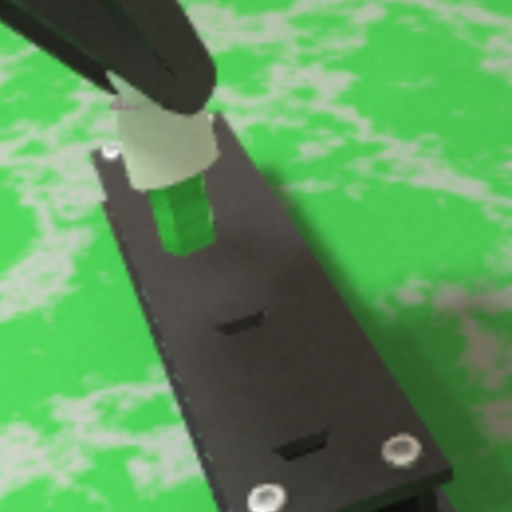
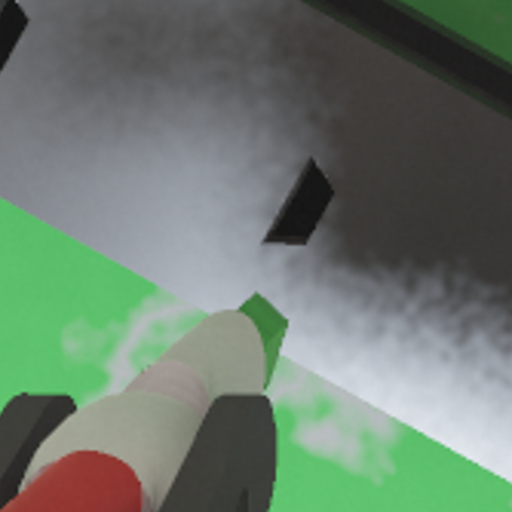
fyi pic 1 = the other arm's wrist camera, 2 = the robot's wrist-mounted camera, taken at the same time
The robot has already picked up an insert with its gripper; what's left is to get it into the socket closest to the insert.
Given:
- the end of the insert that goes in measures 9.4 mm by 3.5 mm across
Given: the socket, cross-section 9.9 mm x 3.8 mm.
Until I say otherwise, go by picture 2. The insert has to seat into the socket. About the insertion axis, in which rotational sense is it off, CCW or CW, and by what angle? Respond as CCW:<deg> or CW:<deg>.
CCW:12
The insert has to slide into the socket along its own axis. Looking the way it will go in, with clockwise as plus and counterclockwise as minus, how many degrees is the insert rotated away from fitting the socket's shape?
-12°
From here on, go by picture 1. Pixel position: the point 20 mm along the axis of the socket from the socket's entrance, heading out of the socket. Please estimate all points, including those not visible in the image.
(218, 232)
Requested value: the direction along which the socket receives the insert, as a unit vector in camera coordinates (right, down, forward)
[0.19, 0.80, 0.57]
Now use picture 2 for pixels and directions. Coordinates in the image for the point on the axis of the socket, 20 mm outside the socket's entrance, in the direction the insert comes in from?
(241, 257)
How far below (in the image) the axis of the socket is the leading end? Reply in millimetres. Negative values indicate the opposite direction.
7.2
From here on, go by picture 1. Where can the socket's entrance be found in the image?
(242, 323)
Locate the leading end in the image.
(194, 244)
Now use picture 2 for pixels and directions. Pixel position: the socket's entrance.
(303, 209)
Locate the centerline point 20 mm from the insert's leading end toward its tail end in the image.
(187, 420)
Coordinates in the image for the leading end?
(261, 345)
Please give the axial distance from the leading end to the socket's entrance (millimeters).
22.9 mm
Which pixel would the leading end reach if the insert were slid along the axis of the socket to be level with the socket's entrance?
(330, 279)
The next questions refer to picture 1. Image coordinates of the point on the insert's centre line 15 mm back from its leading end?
(174, 166)
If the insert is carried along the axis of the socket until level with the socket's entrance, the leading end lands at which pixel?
(224, 351)
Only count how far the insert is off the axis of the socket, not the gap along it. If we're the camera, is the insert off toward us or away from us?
toward us
